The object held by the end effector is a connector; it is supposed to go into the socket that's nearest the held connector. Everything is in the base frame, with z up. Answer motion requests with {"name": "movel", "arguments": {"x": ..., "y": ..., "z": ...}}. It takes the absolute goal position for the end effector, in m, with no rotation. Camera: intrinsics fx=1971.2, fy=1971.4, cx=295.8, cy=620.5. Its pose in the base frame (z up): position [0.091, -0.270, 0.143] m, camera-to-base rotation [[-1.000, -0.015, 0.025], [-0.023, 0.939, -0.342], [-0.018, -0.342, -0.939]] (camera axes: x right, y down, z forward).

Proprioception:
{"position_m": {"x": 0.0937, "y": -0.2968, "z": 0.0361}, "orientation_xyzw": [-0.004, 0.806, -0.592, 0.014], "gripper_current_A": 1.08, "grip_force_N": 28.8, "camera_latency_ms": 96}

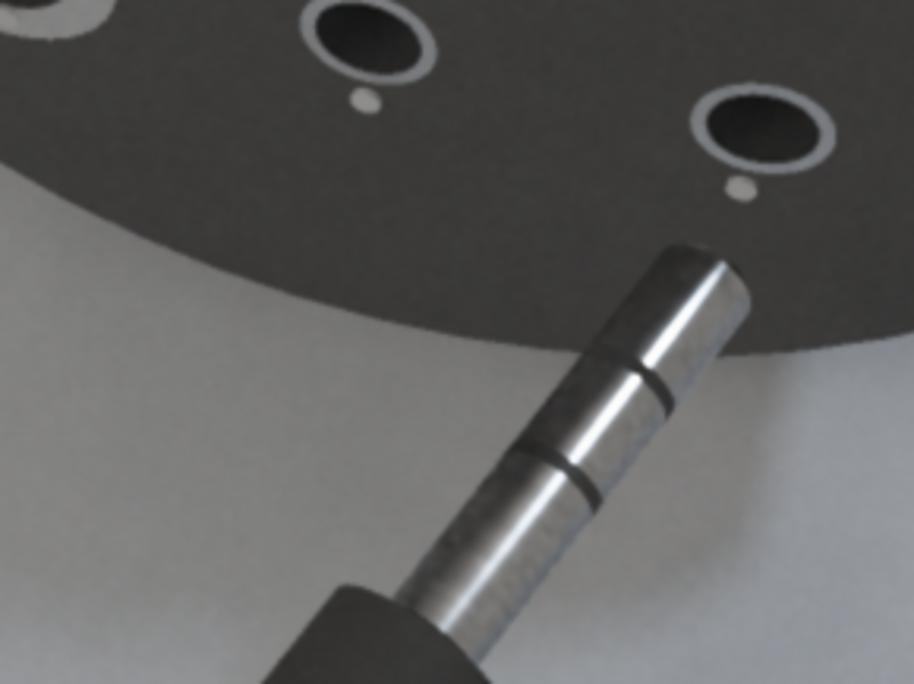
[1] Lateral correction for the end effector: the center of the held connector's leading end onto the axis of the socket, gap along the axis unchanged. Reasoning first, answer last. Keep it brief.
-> Now at {"x": 0.0937, "y": -0.2968, "z": 0.0361}
Move by {"x": -0.0008, "y": 0.0002, "z": -0.0004}
x: 0.0937 - 0.0008 = 0.0929
y: -0.2968 + 0.0002 = -0.2966
z: 0.0361 - 0.0004 = 0.0357
So: {"name": "movel", "arguments": {"x": 0.0929, "y": -0.2966, "z": 0.0357}}
